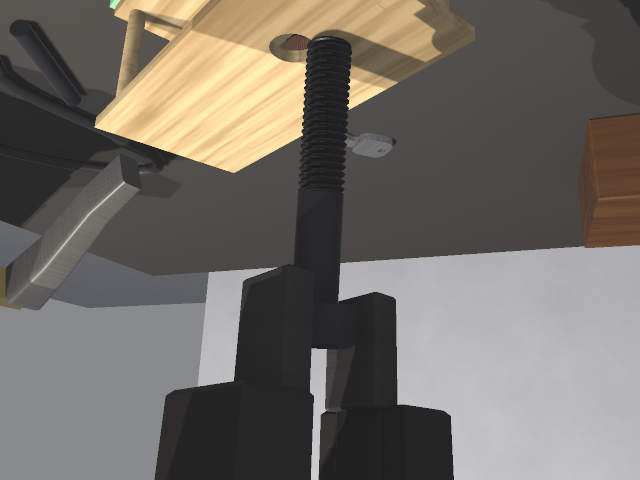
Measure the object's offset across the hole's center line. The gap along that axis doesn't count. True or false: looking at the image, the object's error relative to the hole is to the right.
True
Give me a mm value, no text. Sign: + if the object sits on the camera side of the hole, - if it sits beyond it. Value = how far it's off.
3.1
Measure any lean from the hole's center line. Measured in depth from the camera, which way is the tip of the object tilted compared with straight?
Toward the camera
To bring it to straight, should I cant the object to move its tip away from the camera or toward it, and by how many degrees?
Tip away from the camera, 10°
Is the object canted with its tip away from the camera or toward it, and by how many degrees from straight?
Tip toward the camera, 10°
